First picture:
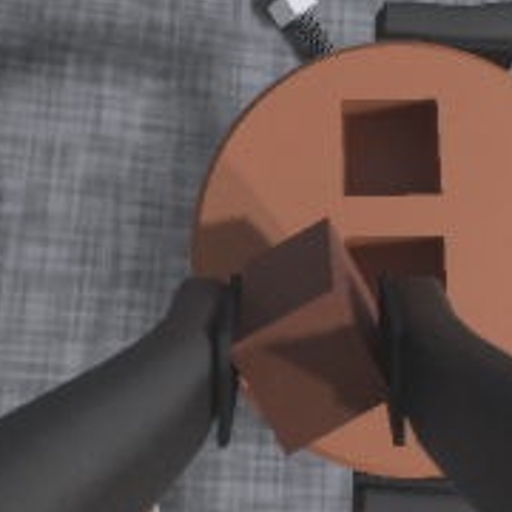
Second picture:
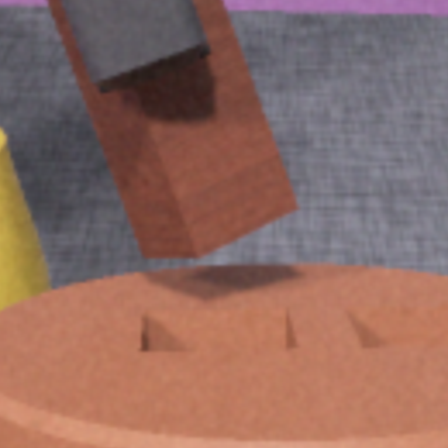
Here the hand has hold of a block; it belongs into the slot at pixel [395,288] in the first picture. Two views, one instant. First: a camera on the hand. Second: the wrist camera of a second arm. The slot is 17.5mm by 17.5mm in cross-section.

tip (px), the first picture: (309, 279)
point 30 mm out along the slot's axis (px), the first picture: (411, 270)
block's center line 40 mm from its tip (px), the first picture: (310, 360)
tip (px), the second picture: (220, 233)
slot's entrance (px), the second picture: (217, 328)
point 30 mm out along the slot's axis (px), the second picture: (217, 72)
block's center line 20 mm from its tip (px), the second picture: (165, 86)
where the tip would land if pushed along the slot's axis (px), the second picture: (220, 297)
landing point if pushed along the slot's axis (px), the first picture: (309, 284)

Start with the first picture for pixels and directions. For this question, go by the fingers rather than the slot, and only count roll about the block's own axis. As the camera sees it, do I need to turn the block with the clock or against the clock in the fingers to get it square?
with

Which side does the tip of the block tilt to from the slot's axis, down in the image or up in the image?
up

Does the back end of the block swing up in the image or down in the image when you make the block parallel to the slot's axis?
up

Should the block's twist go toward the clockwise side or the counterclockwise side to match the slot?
clockwise

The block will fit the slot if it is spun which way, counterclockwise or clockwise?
clockwise
